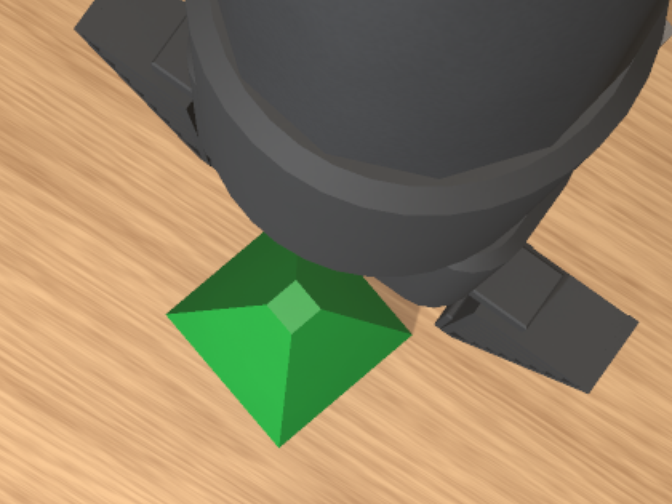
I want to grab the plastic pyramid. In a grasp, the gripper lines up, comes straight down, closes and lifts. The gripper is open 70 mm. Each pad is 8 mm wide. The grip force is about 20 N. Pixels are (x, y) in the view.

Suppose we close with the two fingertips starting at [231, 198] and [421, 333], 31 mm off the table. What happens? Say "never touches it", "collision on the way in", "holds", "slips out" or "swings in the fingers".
slips out
